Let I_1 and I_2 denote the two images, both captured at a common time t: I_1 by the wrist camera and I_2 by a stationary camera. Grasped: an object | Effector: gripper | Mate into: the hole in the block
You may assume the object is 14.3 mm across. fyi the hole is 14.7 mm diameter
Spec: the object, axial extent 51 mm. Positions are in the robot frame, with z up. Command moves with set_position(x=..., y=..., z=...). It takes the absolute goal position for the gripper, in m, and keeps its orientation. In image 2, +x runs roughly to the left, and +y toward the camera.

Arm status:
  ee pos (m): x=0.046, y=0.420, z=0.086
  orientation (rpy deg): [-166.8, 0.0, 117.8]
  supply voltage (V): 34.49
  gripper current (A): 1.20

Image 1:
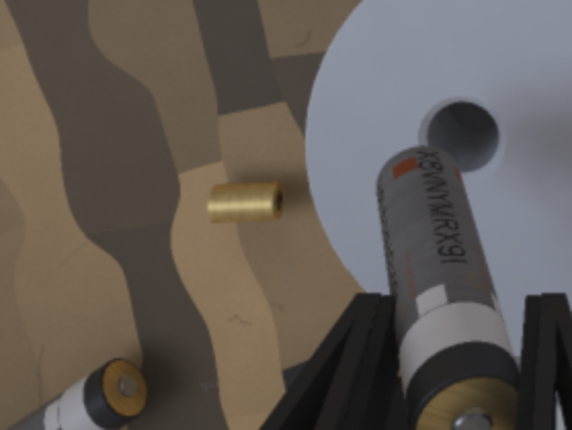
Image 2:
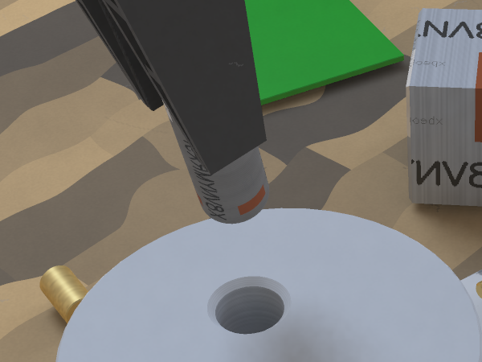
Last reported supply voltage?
34.49 V

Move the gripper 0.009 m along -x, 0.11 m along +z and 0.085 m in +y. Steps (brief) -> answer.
Now at x=0.046, y=0.420, z=0.086
Move by x=-0.009, y=0.085, z=0.110
x: 0.046 - 0.009 = 0.037
y: 0.420 + 0.085 = 0.505
z: 0.086 + 0.110 = 0.196
So: set_position(x=0.037, y=0.505, z=0.196)

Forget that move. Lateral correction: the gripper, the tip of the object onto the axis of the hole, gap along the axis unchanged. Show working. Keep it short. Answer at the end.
Now at x=0.046, y=0.420, z=0.086
Move by x=0.000, y=0.004, z=0.000
x: 0.046 + 0.000 = 0.046
y: 0.420 + 0.004 = 0.424
z: 0.086 + 0.000 = 0.086
So: set_position(x=0.046, y=0.424, z=0.086)
